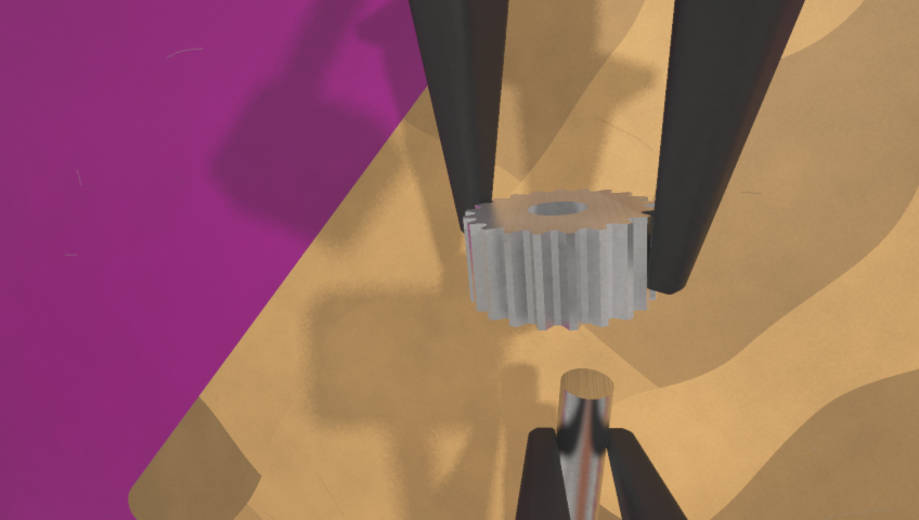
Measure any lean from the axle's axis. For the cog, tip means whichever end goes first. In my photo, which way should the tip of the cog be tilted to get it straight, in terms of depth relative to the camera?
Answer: Away from the camera

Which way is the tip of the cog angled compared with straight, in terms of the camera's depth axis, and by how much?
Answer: Toward the camera, 4.1°

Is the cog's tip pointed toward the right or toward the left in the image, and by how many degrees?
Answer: Toward the right, 6.1°

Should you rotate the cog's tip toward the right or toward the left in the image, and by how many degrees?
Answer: Toward the left, 6.1°

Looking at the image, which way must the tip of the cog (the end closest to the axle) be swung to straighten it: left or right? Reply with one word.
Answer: left

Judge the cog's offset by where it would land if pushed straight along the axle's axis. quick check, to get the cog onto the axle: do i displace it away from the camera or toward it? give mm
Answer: toward the camera, 1.5 mm

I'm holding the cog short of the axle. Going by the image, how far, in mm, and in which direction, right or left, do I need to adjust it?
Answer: 6.9 mm, right
